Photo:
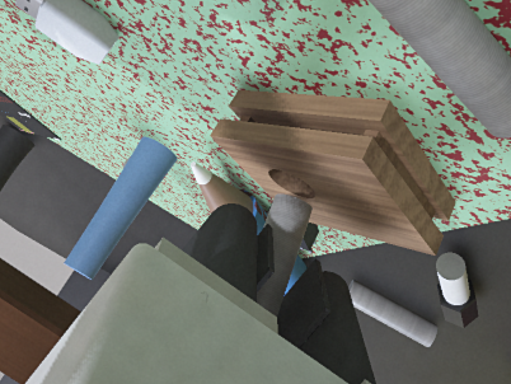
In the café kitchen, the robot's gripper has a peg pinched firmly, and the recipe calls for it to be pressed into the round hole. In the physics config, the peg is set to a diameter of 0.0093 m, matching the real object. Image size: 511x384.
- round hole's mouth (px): (291, 184)
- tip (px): (293, 202)
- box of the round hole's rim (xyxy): [268, 169, 315, 198]
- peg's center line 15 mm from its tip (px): (272, 264)
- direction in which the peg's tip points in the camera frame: [0.33, -0.82, 0.46]
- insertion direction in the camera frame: [0.46, -0.77, 0.44]
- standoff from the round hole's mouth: 3 mm
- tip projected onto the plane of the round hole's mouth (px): (298, 192)
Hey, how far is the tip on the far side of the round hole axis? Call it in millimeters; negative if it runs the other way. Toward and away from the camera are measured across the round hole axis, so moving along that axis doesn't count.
3
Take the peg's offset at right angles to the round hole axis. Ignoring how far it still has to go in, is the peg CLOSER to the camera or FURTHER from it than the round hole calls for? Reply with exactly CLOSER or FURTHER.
FURTHER
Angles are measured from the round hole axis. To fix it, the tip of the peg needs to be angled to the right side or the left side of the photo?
It needs to be angled to the right side.
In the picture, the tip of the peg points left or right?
left
